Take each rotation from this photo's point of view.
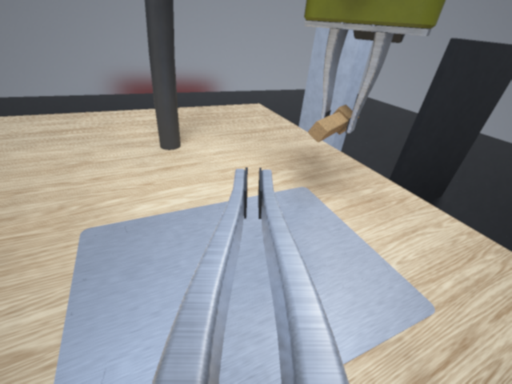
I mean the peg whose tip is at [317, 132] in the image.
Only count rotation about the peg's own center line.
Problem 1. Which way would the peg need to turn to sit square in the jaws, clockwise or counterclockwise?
counterclockwise
